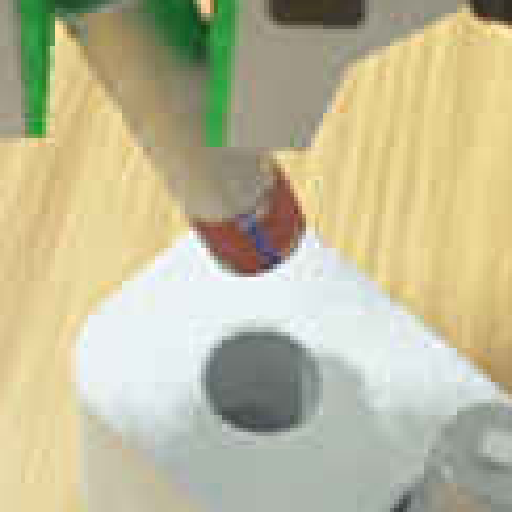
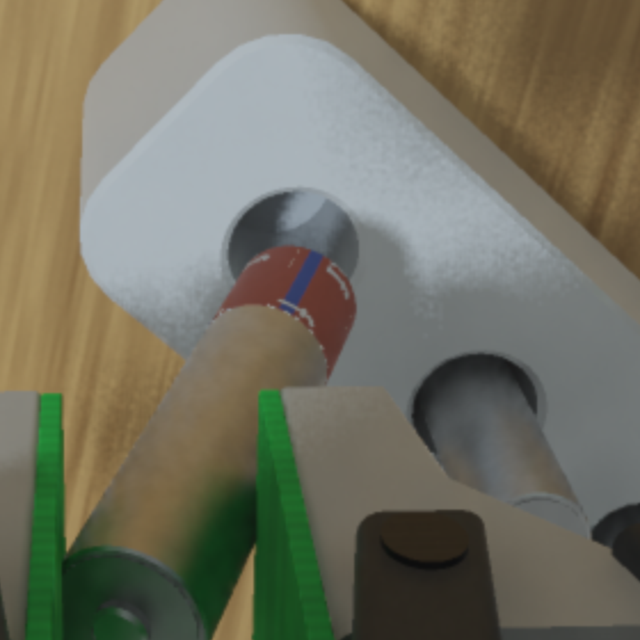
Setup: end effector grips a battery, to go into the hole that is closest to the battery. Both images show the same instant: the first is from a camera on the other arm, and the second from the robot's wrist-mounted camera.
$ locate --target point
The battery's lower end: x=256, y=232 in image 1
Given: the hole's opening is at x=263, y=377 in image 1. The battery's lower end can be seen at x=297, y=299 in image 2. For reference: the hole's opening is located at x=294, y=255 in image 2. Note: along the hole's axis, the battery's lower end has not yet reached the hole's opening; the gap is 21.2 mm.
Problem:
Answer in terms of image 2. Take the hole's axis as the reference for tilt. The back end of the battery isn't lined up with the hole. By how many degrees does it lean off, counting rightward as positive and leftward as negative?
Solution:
-20°
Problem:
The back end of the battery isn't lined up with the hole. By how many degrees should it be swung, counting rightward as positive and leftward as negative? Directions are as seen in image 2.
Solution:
+20°
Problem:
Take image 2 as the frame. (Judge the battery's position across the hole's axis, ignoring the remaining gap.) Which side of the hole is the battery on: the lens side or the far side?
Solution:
the lens side
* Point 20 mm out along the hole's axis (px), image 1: x=279, y=287
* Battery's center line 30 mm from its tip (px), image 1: x=158, y=60
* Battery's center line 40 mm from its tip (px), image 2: x=145, y=582
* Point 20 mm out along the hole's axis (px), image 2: x=321, y=350
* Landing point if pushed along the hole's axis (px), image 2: x=271, y=204
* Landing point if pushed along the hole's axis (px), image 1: x=241, y=332
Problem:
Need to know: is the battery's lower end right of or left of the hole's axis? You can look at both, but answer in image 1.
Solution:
Left
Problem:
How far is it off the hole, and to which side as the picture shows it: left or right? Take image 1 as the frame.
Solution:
3.2 mm to the left
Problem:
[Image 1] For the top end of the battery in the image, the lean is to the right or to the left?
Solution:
left
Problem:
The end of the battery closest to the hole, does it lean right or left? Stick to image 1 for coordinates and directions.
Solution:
It leans right.
